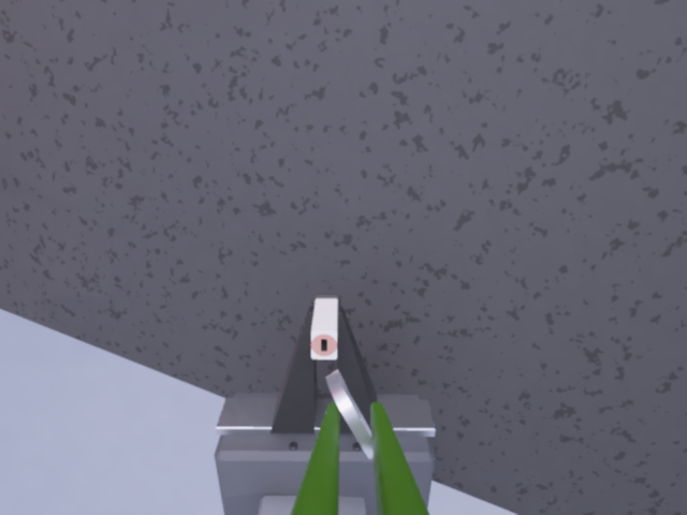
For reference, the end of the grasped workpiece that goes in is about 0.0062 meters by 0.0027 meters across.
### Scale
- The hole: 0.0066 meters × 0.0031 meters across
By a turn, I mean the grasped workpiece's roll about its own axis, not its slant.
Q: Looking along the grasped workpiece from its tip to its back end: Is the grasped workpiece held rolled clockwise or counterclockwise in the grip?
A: clockwise
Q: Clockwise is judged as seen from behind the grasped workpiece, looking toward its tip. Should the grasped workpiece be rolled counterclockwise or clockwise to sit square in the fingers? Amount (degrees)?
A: clockwise, 30°
